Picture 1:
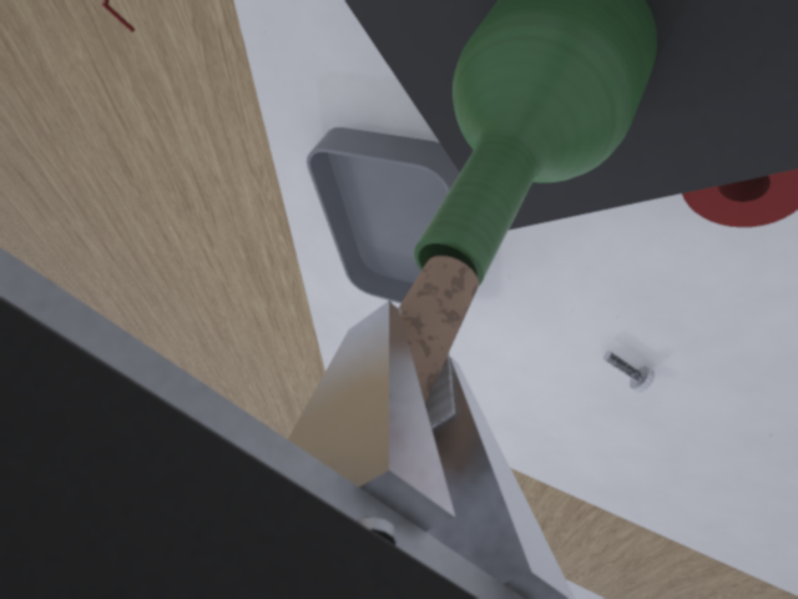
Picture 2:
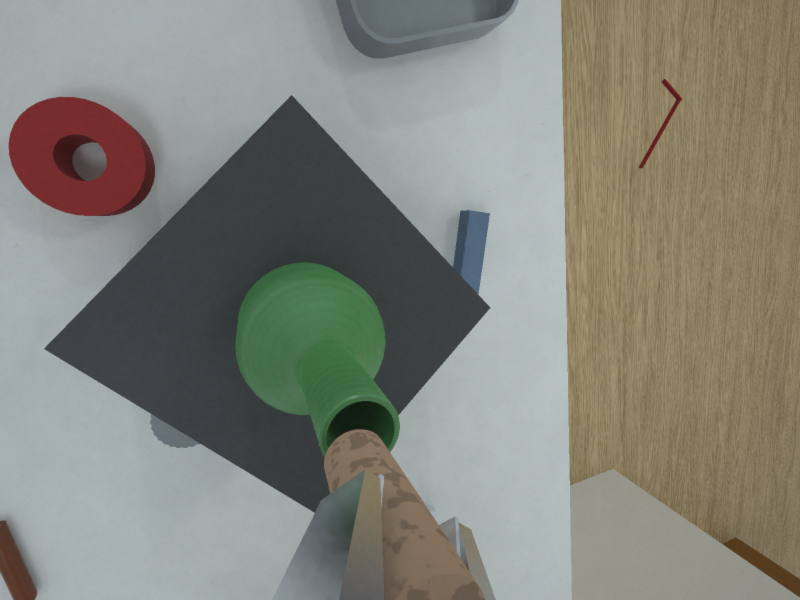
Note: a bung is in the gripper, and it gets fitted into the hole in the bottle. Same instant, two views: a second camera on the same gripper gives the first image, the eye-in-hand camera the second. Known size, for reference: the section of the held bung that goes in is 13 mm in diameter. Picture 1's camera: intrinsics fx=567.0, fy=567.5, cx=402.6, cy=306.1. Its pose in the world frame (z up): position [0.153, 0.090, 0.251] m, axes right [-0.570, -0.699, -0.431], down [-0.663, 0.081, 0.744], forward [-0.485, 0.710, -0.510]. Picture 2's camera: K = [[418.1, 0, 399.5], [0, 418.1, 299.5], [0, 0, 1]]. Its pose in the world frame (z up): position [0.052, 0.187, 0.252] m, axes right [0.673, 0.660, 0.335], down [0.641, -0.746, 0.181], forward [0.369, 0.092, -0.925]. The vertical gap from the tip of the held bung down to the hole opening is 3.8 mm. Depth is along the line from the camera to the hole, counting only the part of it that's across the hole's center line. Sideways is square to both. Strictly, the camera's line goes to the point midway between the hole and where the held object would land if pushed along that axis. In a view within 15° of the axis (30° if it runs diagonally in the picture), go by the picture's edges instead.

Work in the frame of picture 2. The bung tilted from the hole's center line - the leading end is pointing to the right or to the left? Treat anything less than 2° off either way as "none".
none
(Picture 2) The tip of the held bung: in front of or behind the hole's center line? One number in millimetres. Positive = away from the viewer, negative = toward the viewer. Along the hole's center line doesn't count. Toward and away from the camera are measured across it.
1.7
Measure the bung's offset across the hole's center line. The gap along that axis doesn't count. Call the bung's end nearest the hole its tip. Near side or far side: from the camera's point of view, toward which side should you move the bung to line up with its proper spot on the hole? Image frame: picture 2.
Near side
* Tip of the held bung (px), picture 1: (451, 276)
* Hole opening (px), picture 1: (447, 266)
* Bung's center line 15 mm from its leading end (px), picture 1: (422, 332)
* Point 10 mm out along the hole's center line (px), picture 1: (428, 301)
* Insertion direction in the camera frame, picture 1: [0.43, -0.74, 0.51]
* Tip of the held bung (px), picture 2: (355, 458)
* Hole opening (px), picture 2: (361, 433)
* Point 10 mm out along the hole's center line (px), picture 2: (375, 461)
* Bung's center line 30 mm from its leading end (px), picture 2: (413, 590)
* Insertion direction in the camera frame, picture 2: [-0.33, -0.18, 0.92]
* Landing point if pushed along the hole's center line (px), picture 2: (350, 448)
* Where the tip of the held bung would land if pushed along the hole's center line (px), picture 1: (458, 263)
